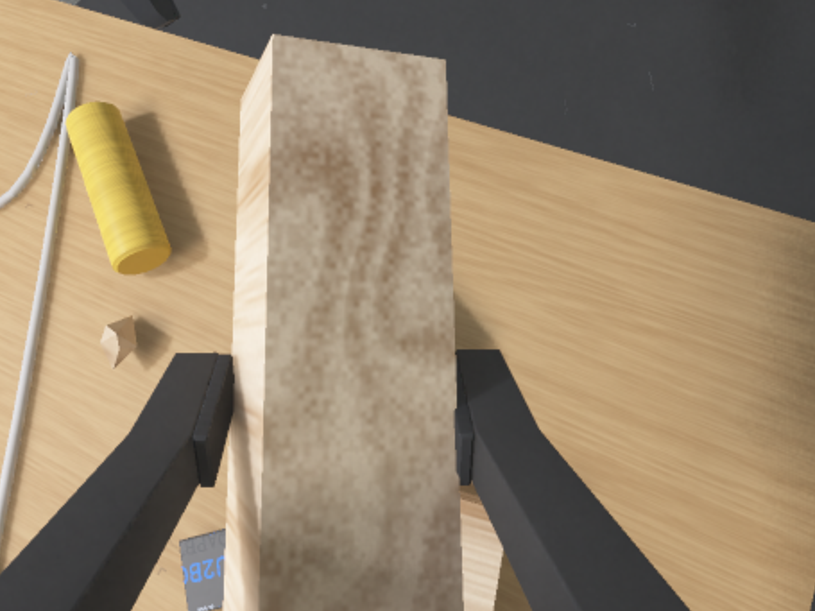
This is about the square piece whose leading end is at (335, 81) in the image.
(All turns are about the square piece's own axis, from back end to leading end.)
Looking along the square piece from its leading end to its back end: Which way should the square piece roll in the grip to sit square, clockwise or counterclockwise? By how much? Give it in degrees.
20° clockwise

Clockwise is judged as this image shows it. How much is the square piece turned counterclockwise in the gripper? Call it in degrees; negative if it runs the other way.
-20
